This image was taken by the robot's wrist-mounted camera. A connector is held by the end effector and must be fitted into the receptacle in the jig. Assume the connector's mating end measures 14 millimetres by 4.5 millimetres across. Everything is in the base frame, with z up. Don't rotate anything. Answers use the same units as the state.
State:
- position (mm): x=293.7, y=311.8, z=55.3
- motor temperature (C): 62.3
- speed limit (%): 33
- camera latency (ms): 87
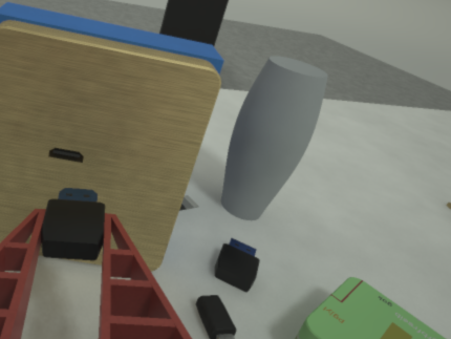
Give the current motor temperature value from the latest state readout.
62.3 C
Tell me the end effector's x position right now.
293.7 mm
